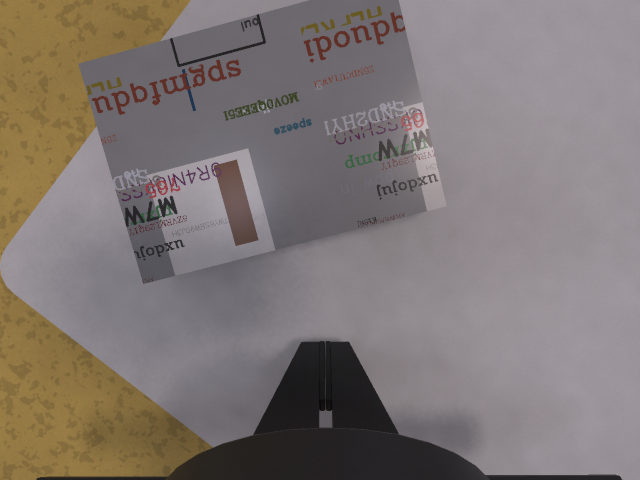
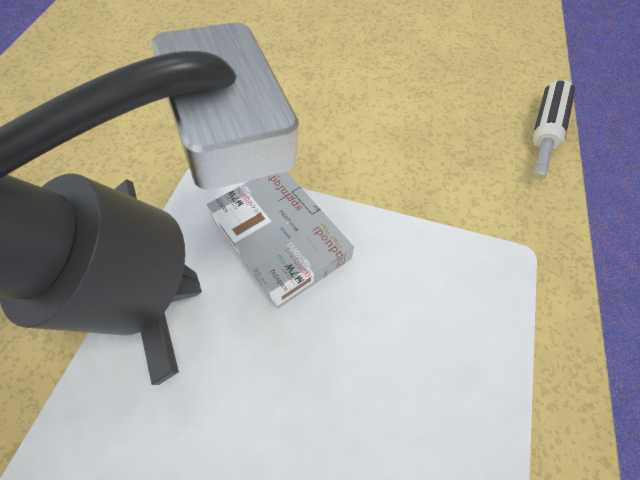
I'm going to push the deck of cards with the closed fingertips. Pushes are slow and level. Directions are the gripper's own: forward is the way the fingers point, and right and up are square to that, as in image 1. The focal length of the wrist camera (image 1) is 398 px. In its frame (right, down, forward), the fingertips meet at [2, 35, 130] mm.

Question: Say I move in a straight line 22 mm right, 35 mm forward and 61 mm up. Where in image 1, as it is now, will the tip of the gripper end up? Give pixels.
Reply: [391, 124]

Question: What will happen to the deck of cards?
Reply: It slides, and turns counterclockwise by about 30° (seen from above).

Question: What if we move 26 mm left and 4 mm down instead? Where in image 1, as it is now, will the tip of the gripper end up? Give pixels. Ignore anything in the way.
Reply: [248, 354]
